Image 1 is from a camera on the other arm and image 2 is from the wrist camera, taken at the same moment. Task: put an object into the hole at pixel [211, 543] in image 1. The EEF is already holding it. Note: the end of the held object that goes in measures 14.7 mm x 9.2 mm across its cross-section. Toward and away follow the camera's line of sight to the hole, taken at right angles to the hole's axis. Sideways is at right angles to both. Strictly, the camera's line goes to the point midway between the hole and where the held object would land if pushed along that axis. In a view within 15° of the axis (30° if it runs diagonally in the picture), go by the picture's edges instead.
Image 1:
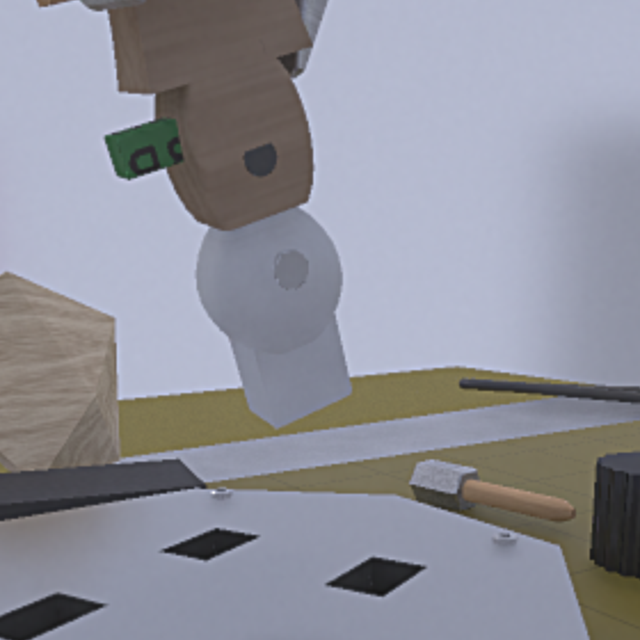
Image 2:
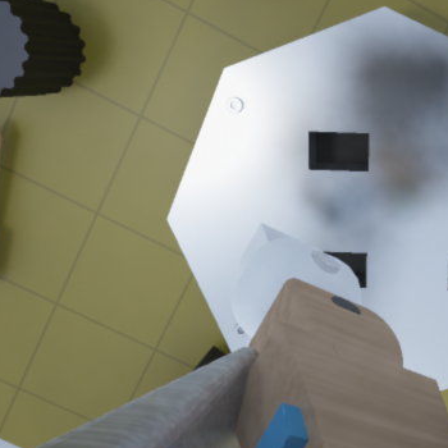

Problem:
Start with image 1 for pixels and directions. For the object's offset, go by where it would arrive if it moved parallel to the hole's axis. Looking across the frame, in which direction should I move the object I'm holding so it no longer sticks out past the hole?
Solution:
To the left.
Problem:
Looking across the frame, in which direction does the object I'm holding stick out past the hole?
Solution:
To the right.
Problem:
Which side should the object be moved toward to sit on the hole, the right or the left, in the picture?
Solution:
left
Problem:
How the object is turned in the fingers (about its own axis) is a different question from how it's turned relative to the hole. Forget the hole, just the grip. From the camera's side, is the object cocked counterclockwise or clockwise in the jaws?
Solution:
clockwise
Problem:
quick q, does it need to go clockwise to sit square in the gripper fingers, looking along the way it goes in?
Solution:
no
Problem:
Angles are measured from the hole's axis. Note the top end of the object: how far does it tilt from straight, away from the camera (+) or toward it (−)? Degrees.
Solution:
-17°
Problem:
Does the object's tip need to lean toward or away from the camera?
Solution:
It needs to lean toward the camera.
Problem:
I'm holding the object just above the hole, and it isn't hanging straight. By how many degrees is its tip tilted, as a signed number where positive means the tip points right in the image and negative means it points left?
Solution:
13°
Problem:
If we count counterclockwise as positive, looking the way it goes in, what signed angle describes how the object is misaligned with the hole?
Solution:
-30°
